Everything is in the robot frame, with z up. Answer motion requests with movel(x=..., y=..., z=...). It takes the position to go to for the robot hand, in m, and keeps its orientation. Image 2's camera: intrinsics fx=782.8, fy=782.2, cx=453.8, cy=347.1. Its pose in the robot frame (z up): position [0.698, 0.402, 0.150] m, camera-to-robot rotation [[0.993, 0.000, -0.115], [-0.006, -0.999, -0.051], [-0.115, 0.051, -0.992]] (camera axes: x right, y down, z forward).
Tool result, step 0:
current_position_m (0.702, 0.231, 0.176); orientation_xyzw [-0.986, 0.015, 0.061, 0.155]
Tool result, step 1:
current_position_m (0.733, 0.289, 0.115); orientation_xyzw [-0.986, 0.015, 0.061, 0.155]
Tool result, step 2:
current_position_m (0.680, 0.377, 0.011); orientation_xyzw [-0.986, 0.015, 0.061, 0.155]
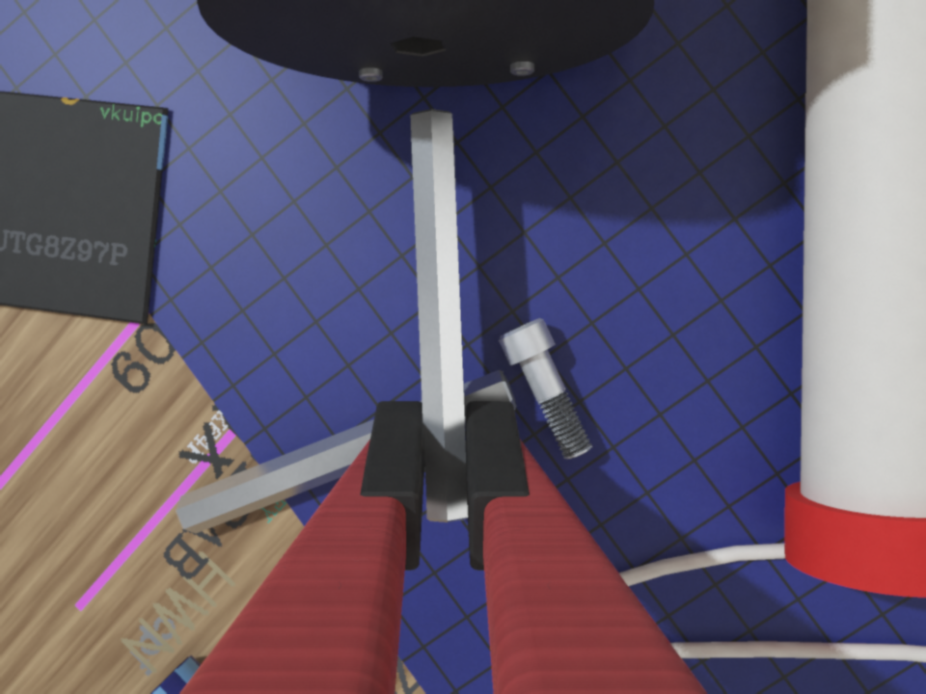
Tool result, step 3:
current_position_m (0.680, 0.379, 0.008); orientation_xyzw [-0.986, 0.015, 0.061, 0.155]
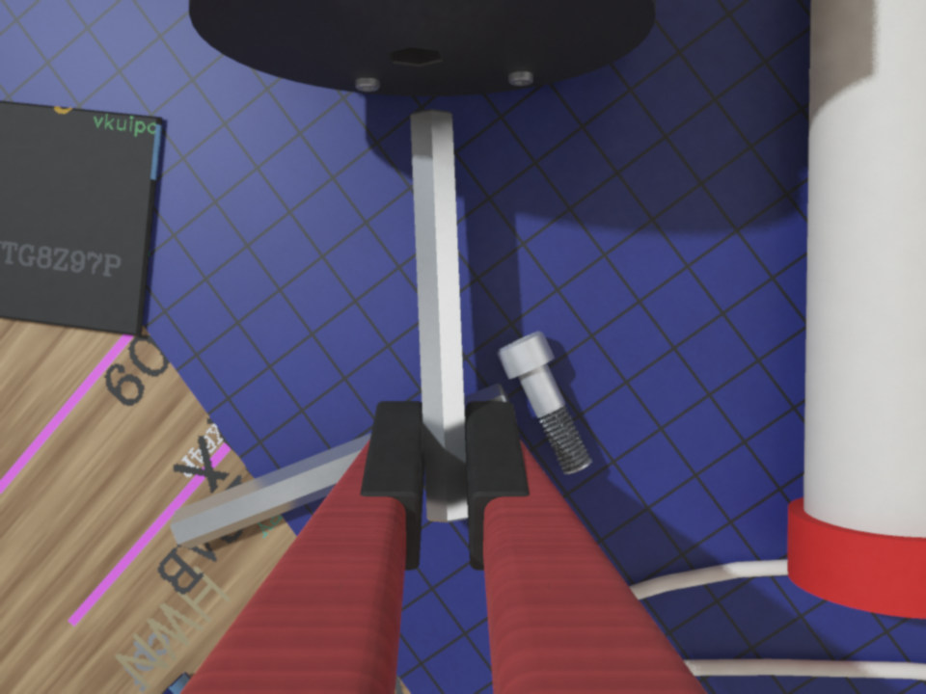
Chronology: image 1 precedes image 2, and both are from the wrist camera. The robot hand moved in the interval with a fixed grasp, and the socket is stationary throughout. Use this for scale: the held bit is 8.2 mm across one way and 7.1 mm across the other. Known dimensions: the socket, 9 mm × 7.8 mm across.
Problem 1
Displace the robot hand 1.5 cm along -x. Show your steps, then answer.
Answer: Now at (0.680, 0.379, 0.008)
Move by (-0.015, 0.000, 0.000)
x: 0.680 - 0.015 = 0.665
y: 0.379 + 0.000 = 0.379
z: 0.008 + 0.000 = 0.008
Answer: movel(x=0.665, y=0.379, z=0.008)
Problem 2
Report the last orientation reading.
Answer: [-0.986, 0.015, 0.061, 0.155]
